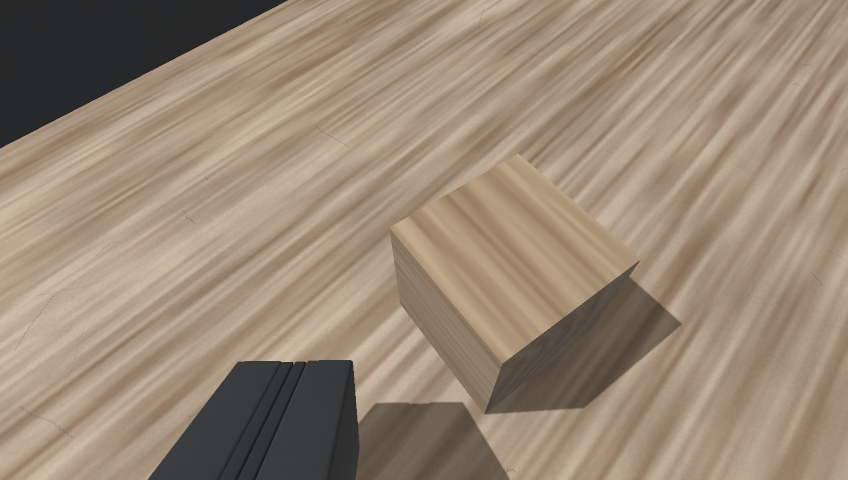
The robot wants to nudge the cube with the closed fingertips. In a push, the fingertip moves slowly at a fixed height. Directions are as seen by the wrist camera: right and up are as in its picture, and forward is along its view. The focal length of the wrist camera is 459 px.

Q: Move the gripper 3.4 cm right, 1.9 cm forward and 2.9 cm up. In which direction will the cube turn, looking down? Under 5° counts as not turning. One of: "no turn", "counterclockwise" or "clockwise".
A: clockwise

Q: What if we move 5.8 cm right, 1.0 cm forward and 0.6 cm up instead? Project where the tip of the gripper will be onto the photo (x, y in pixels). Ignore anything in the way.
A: [553, 366]

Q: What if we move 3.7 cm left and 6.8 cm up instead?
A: [132, 97]
